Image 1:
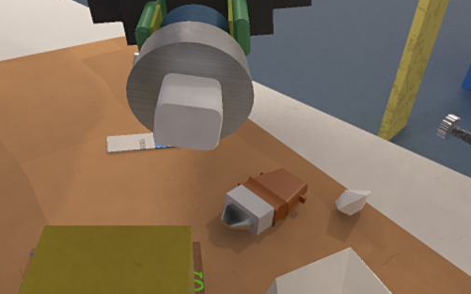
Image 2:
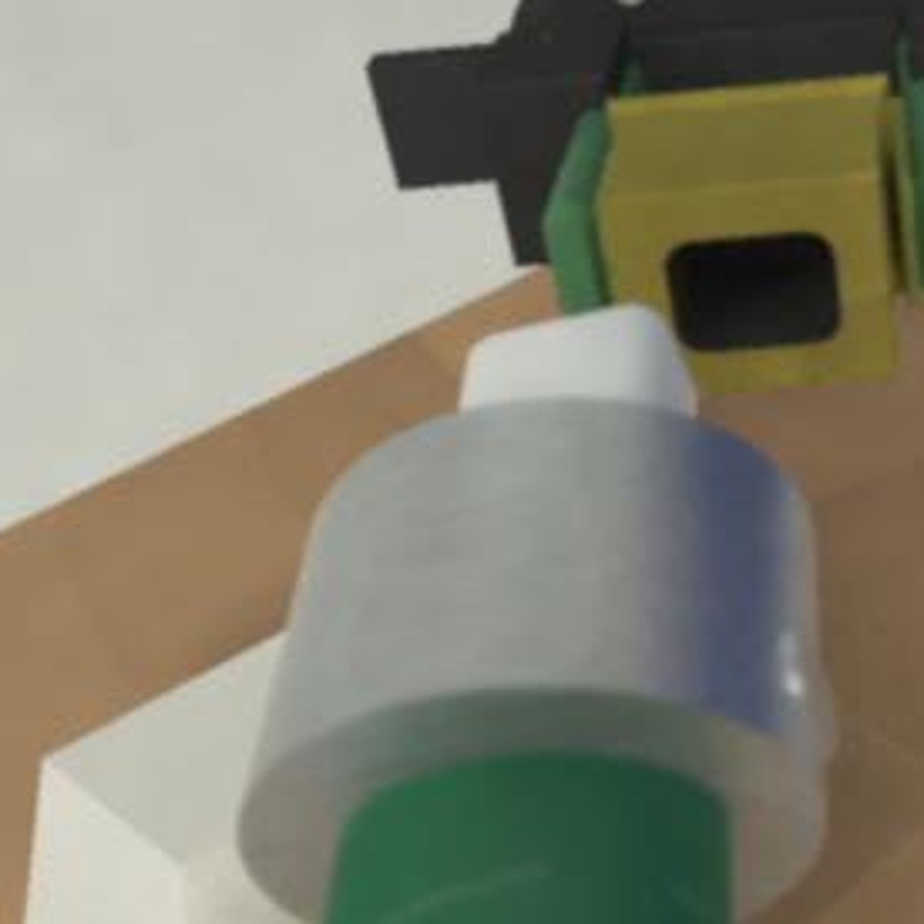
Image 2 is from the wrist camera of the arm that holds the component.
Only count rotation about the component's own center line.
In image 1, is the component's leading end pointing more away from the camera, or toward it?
Toward
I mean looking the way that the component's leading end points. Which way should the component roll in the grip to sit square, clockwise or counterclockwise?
Clockwise
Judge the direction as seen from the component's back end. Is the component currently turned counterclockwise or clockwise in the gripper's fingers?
Counterclockwise
